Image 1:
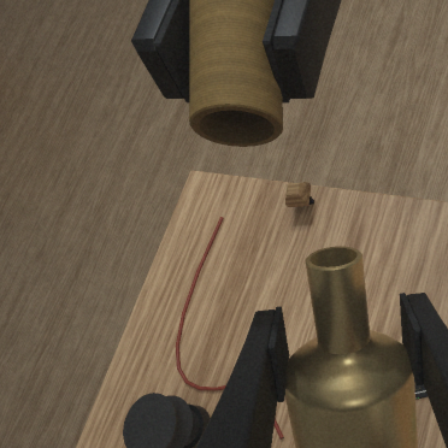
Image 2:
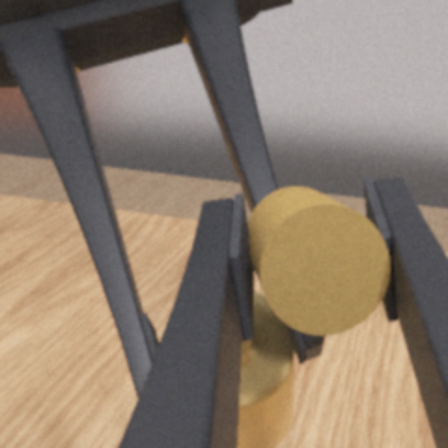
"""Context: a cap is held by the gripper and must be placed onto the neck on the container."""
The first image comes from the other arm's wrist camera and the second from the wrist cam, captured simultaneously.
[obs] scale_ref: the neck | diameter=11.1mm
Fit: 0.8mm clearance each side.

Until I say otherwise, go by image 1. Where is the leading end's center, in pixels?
[237, 128]
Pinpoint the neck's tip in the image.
[333, 257]
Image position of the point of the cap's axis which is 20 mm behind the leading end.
[236, 24]
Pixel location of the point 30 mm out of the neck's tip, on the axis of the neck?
[312, 91]
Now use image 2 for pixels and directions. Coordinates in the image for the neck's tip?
[218, 303]
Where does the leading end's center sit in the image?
[295, 236]
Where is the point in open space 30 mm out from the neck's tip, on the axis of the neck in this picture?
[201, 231]
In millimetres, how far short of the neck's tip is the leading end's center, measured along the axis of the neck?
25.0 mm
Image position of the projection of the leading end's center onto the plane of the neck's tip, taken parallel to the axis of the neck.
[295, 295]
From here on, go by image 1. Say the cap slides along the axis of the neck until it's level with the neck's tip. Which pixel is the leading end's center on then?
[263, 258]
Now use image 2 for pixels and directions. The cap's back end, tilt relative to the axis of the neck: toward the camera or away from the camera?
Toward
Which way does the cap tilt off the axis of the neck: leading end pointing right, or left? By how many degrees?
Left, 2.8°
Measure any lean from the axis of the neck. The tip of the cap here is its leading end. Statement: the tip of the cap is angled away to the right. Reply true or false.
false
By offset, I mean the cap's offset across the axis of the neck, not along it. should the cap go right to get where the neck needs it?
no
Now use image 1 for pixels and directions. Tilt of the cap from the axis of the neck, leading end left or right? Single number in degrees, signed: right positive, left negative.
-7.4
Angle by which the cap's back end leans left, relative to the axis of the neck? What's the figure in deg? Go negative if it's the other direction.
-7.4
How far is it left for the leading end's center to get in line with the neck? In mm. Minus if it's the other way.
-13.6
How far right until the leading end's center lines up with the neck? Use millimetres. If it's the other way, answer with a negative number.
13.6
